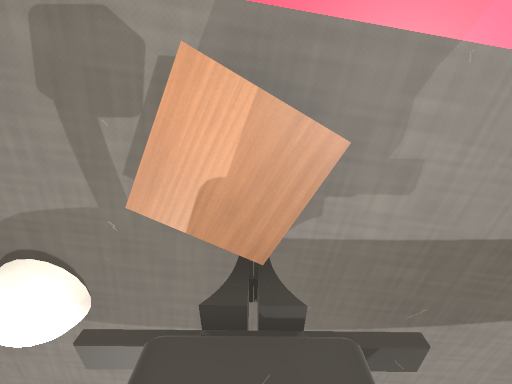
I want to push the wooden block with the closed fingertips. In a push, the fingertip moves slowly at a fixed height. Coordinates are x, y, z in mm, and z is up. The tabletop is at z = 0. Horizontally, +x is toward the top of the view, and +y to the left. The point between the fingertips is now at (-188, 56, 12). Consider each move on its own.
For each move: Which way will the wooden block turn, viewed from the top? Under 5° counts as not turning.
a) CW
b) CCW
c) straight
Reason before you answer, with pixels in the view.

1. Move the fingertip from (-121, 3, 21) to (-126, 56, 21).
Center of mass: (235, 161)
Path: (382, 149) to (252, 161)
The line of the push goes through the center of mass.
The fingertip meets that side 34° from head-on, so it slides along it, and the force ends up right of the center of mass.
That turns it counterclockwise.
Answer: b

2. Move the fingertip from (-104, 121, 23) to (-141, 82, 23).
Center of mass: (235, 161)
Path: (76, 105) to (193, 196)
Looking along the push, its line passes 23 mm right of the center of mass.
Pushing on the right turns it counterclockwise.
Answer: b

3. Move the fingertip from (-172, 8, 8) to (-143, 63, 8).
Center of mass: (235, 161)
Path: (339, 235) to (240, 186)
Looking along the push, its line passes 14 mm left of the center of mass.
Pushing on the left turns it clockwise.
Answer: a

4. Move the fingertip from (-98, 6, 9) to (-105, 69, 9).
Center of mass: (235, 161)
Path: (374, 88) to (222, 107)
Looking along the push, its line passes 22 mm right of the center of mass.
Pushing on the right turns it counterclockwise.
Answer: b

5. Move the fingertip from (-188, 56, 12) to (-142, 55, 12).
Center of mass: (235, 161)
Path: (253, 261) to (254, 189)
Looking along the push, its line passes 8 mm right of the center of mass.
Pushing on the right turns it counterclockwise.
Answer: b

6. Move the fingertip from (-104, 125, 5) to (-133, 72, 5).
Center of mass: (235, 161)
Path: (95, 104) to (220, 166)
Looking along the push, its line passes 10 mm right of the center of mass.
Pushing on the right turns it counterclockwise.
Answer: b
